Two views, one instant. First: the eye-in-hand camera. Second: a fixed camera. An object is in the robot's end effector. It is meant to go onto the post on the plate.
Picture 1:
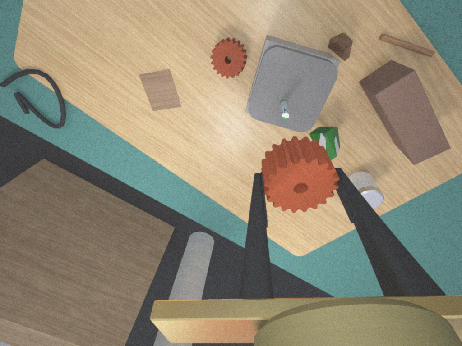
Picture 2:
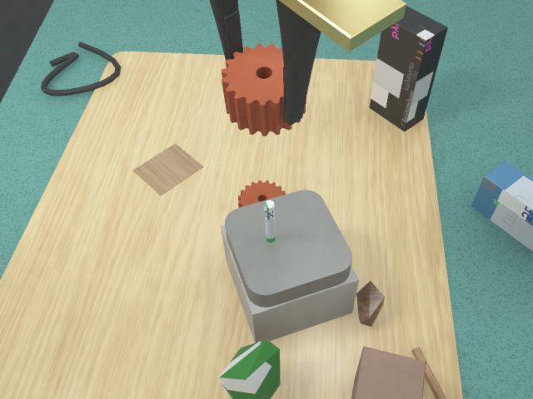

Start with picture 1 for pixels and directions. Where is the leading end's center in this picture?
(293, 163)

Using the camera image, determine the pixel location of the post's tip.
(285, 116)

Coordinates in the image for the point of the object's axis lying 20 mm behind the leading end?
(300, 186)

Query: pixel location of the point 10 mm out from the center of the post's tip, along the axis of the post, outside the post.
(286, 120)

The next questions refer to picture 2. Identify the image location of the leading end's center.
(266, 105)

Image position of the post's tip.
(269, 204)

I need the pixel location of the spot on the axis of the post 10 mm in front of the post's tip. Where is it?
(268, 193)

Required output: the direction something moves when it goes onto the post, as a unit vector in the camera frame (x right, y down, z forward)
[0.04, 0.64, 0.77]

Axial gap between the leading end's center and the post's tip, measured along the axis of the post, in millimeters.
76.4 mm

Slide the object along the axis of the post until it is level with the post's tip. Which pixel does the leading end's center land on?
(270, 204)

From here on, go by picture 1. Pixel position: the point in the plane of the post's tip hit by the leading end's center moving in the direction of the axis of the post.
(285, 115)

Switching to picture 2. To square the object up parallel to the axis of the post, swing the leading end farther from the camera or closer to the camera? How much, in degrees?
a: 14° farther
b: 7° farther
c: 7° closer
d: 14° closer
c

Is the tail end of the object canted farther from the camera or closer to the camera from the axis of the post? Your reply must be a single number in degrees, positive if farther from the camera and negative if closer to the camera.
-7

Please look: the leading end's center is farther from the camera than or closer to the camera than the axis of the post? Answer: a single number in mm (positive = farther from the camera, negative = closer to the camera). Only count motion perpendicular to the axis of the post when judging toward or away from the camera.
-0.1
